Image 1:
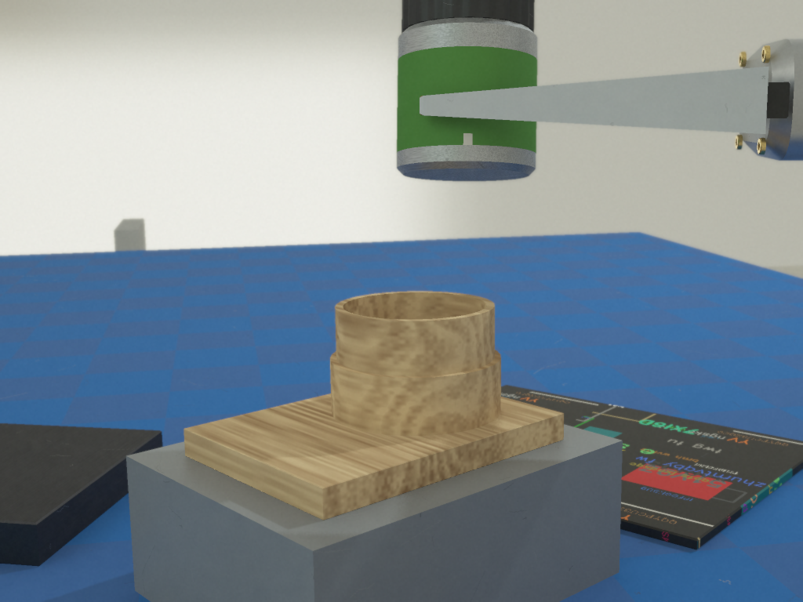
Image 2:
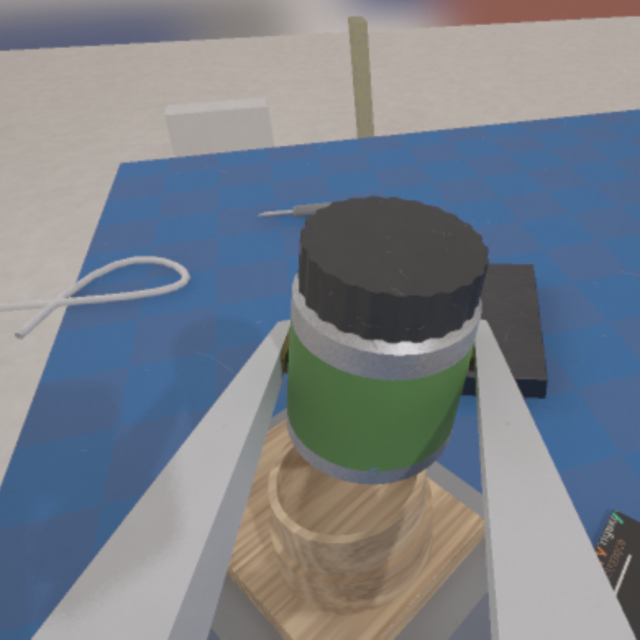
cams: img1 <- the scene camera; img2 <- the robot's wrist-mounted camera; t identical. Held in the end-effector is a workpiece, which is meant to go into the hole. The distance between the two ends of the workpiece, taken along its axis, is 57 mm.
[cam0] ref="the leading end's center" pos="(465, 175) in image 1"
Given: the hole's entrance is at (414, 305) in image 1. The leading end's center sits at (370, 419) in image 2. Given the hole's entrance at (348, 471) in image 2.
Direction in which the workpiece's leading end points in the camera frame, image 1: [-0.01, 1.00, 0.02]
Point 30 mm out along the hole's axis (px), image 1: (413, 210)
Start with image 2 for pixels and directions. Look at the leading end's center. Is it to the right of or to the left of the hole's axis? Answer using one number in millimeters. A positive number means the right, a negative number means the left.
8.1
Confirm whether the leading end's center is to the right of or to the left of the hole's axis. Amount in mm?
8.1 mm right
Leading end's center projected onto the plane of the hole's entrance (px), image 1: (466, 298)
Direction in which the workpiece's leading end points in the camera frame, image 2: [-0.18, 0.85, 0.50]
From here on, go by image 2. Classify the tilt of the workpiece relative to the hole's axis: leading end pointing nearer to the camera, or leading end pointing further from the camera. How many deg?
2.3° further
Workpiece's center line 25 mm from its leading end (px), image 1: (466, 96)
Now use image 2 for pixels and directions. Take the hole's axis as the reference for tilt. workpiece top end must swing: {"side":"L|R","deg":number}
{"side":"L","deg":9.4}
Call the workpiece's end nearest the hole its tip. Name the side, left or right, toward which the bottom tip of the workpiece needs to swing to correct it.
right
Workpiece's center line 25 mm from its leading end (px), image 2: (381, 349)
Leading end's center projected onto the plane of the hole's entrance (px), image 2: (379, 513)
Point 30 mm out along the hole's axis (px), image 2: (339, 404)
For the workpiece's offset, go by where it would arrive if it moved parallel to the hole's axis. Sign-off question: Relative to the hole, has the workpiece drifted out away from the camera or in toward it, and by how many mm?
In toward the camera, 17.5 mm
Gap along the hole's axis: 39.9 mm
